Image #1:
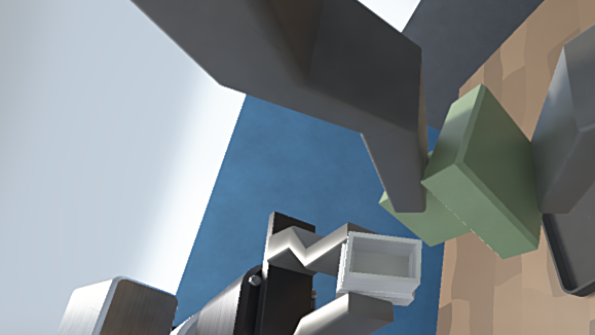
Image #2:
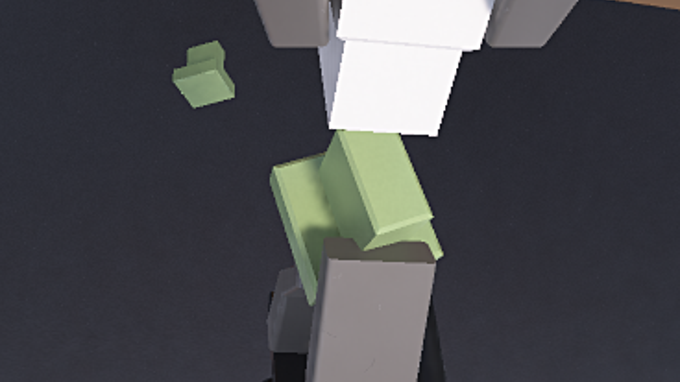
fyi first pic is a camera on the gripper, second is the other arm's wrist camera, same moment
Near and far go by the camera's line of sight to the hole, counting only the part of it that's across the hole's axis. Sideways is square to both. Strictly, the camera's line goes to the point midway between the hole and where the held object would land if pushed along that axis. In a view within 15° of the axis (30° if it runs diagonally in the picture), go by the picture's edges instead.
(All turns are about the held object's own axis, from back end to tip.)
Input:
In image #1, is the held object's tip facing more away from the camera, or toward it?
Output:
away
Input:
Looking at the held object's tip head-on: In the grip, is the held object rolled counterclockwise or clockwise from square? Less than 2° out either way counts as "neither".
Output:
counterclockwise
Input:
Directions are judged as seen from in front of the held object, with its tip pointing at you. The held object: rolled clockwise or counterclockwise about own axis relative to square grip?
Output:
counterclockwise
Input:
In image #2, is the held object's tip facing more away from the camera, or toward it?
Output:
toward
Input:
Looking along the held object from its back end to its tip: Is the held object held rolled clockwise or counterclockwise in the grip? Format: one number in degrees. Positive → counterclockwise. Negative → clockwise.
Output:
-18.9
